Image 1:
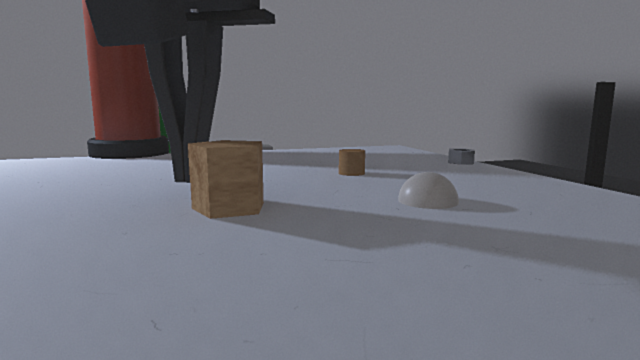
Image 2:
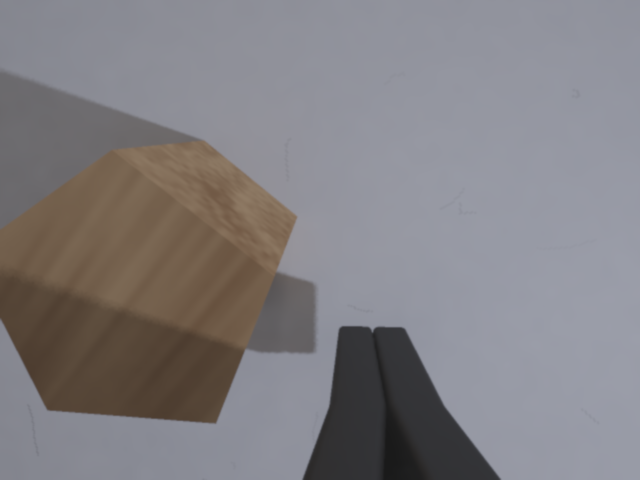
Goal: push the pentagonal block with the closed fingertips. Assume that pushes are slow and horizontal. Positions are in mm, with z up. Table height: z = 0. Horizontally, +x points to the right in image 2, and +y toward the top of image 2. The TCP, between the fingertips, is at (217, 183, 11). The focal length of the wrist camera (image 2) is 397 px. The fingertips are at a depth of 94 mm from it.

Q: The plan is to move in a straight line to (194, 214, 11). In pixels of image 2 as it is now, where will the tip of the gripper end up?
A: (269, 238)

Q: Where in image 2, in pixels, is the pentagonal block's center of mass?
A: (174, 265)

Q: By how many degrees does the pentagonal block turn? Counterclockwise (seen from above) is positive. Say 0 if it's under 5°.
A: 22
